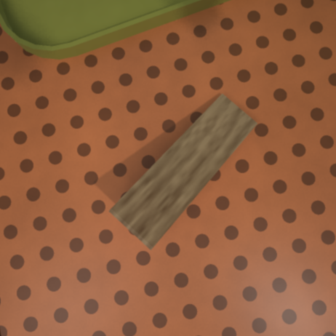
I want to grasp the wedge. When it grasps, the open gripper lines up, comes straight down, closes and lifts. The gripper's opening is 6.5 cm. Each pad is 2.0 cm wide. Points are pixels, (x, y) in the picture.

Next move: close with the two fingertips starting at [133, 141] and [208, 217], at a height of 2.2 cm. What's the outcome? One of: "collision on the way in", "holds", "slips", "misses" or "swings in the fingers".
holds
